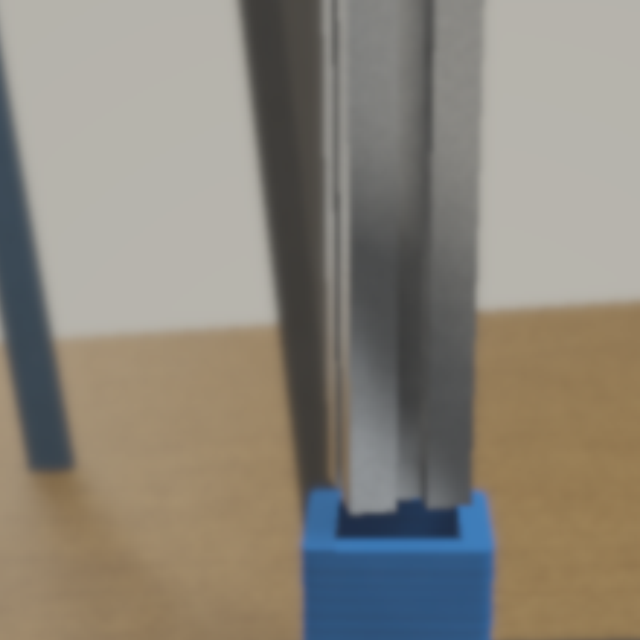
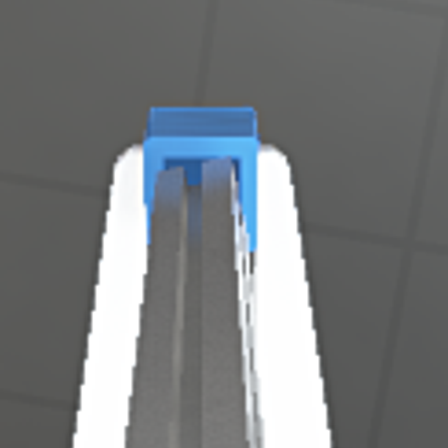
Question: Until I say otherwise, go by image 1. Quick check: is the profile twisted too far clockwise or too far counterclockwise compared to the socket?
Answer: counterclockwise
